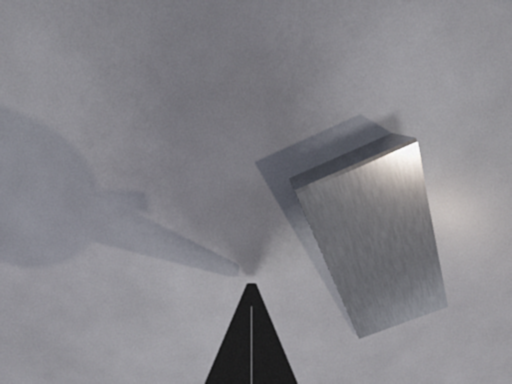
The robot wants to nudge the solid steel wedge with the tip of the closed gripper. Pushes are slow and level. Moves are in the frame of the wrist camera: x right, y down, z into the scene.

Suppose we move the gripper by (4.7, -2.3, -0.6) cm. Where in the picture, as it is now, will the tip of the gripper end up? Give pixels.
(347, 245)

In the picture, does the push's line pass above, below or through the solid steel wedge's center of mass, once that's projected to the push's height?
Through it

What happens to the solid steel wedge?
It slides along with almost no turn.

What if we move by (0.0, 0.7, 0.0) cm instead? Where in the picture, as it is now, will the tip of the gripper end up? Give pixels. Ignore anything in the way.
(251, 302)

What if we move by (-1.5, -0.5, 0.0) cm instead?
(221, 278)

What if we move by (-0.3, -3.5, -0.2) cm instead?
(245, 221)

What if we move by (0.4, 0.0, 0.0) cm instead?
(260, 288)
